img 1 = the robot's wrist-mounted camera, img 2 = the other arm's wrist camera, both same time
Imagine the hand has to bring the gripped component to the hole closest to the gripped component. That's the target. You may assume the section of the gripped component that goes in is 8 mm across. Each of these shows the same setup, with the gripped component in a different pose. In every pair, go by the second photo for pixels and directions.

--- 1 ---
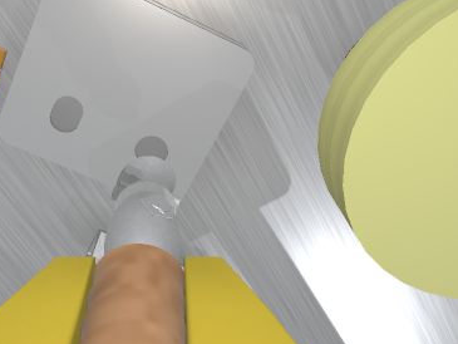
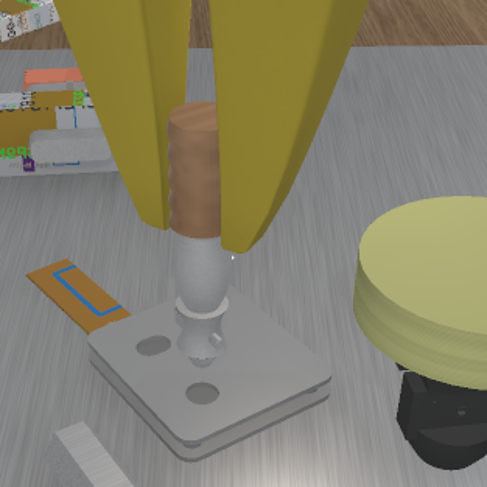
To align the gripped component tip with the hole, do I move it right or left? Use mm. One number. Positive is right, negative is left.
0.0
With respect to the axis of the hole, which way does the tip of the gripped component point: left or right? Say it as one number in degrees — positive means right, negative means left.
0.0
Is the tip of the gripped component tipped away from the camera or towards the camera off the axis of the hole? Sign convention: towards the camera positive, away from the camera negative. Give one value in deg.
0.0
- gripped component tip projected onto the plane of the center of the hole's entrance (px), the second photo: (202, 393)
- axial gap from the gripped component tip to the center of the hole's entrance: 10.7 mm

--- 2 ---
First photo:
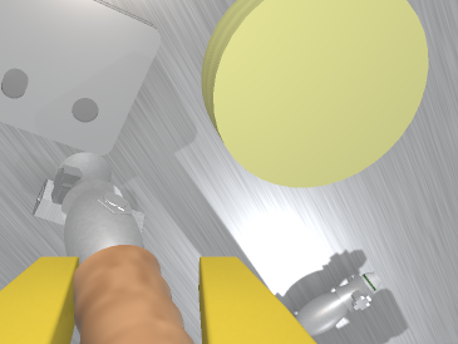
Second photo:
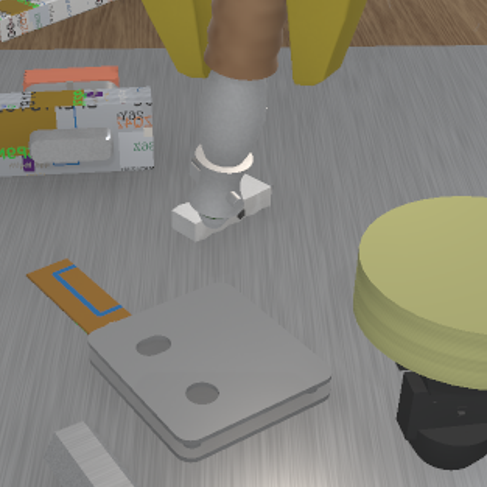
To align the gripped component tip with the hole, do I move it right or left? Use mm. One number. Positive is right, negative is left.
-2.4
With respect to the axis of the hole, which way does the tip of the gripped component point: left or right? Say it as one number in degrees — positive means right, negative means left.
-7.4
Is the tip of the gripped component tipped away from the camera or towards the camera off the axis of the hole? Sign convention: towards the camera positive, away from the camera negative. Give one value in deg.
-6.3
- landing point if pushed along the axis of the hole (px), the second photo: (211, 382)
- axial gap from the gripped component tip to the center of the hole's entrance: 49.2 mm

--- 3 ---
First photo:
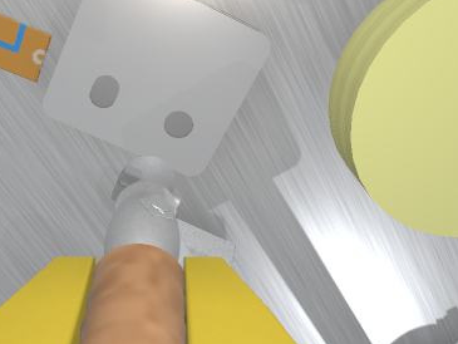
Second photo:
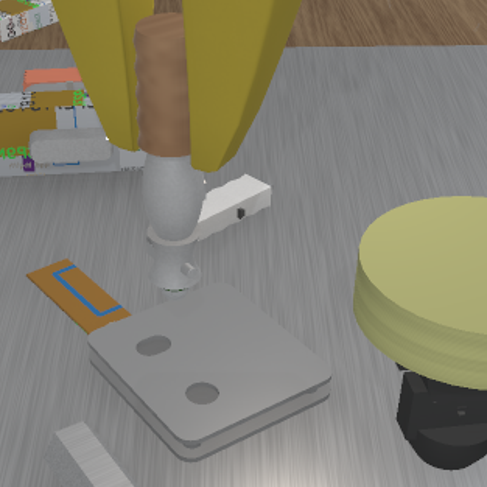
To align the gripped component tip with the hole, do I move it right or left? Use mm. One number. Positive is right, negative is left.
6.5
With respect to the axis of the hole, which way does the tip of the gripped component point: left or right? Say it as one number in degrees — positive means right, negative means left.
0.0
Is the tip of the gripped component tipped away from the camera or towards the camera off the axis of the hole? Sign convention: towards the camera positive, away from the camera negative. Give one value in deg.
0.0
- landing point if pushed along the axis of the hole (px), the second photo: (177, 384)
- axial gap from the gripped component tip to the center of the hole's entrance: 28.9 mm

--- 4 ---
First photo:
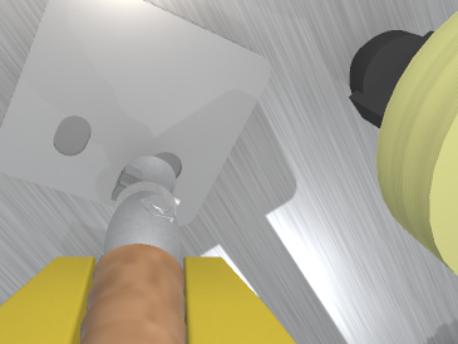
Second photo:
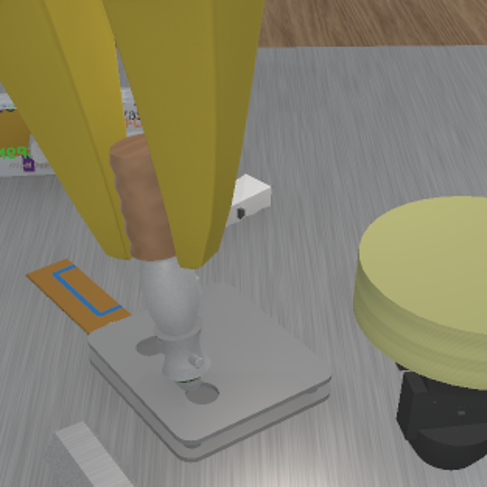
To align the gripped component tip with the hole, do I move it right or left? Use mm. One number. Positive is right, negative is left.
3.1
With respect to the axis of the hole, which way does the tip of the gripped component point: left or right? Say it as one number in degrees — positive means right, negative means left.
9.4
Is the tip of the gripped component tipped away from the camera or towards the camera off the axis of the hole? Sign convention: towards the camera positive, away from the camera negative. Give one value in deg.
5.9
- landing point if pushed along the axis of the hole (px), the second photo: (190, 387)
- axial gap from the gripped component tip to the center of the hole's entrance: 0.6 mm

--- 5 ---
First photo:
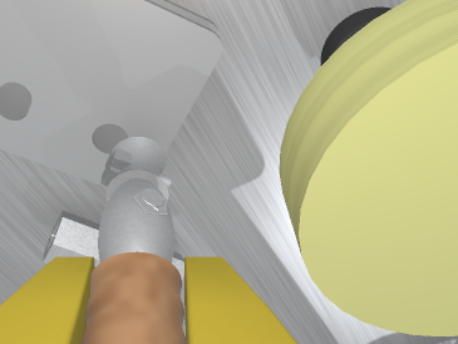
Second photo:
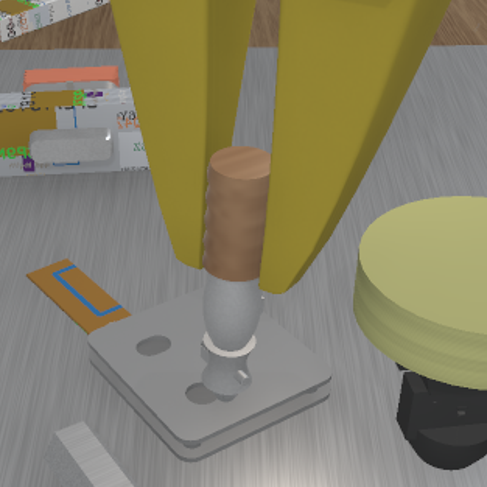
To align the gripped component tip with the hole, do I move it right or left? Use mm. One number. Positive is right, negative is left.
-5.9
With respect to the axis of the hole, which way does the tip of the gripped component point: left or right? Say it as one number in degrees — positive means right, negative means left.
-2.4
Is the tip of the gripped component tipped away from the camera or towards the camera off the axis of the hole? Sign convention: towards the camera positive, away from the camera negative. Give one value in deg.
-1.3
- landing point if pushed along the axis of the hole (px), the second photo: (225, 402)
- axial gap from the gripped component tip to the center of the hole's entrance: 2.5 mm

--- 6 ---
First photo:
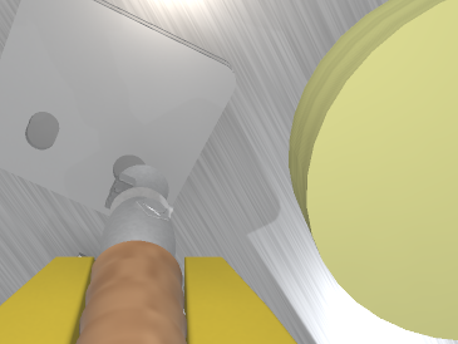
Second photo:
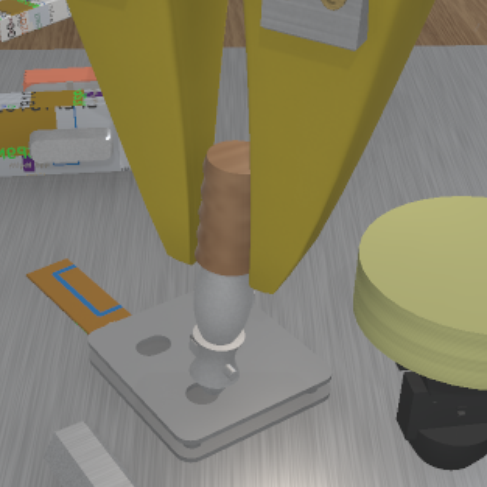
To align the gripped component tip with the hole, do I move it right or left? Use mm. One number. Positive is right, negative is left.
-2.6
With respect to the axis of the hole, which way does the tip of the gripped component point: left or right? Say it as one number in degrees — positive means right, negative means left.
-4.5
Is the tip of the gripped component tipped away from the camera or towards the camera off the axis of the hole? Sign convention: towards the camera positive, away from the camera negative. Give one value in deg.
-1.8
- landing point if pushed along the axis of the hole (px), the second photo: (212, 399)
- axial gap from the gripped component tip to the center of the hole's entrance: 3.6 mm
